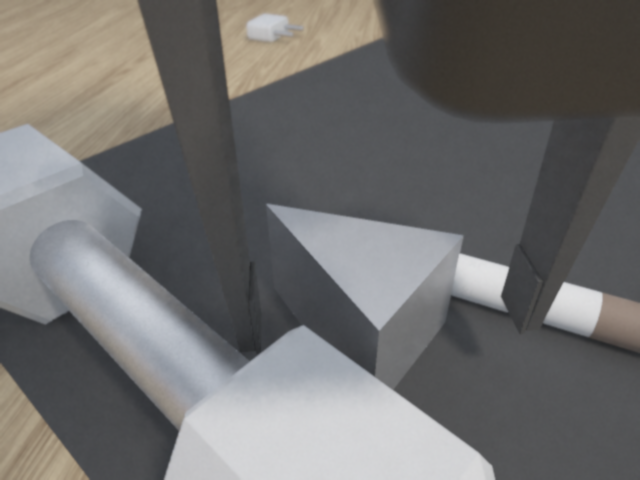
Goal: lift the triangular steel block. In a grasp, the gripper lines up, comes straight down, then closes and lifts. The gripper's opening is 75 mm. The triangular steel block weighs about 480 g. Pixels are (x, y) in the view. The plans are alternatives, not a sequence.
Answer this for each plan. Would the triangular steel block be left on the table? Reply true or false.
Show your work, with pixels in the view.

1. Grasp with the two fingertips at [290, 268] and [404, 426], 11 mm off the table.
Way in: a finger hits the triangular steel block at [270, 209].
Answer: true

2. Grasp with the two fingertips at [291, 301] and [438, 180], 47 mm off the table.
Way in: clear.
Between the pads: nothing. They close 6 mm short of it.
Answer: true
